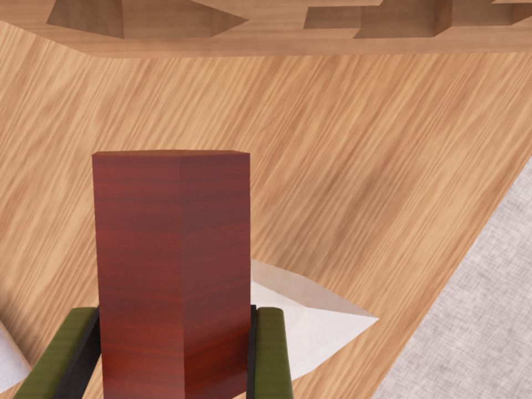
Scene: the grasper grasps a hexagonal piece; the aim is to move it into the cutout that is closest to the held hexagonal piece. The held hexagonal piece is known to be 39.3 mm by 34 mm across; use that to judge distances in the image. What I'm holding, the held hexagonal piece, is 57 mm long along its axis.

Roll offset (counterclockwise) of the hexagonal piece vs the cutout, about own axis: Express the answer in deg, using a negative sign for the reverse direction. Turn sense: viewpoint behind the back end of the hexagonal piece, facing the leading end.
13

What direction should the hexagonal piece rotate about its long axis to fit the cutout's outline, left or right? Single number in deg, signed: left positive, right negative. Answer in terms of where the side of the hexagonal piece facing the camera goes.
-13

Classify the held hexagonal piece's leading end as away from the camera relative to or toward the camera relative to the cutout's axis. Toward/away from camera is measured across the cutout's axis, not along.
Away

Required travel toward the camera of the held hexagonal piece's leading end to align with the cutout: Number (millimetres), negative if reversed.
8.1

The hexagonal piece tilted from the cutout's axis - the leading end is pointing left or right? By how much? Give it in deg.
1° right

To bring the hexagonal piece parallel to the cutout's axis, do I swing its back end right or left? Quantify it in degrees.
1° right
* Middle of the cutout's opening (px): (147, 21)
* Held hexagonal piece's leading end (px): (170, 152)
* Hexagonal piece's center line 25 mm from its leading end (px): (173, 255)
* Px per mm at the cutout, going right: 4.9
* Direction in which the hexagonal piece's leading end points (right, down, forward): [0.00, -0.99, -0.14]
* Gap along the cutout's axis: 27.9 mm
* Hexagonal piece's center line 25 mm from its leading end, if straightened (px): (174, 254)
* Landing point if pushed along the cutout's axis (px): (165, 30)
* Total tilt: 1°
